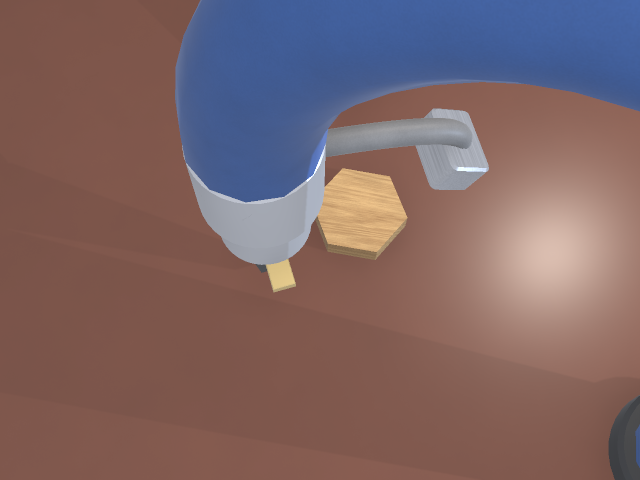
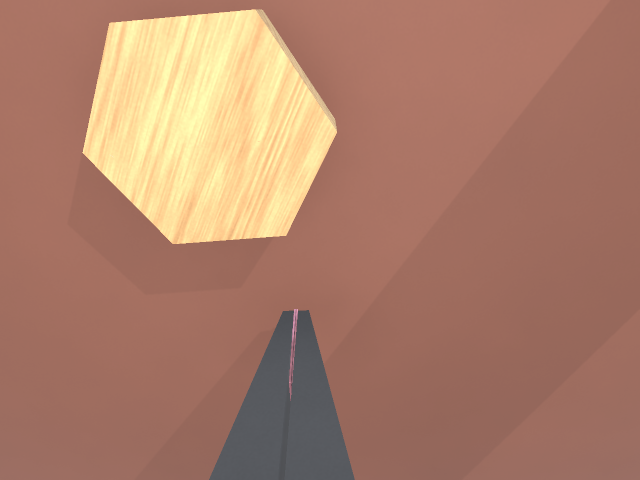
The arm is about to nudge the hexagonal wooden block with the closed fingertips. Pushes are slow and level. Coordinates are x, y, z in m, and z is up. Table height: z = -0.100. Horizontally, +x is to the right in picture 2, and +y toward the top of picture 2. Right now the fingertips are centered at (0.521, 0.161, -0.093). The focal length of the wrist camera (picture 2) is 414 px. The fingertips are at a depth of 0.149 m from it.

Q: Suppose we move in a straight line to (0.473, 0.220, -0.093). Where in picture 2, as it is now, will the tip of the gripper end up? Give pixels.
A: (129, 171)

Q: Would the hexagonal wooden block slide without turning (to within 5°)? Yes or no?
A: No
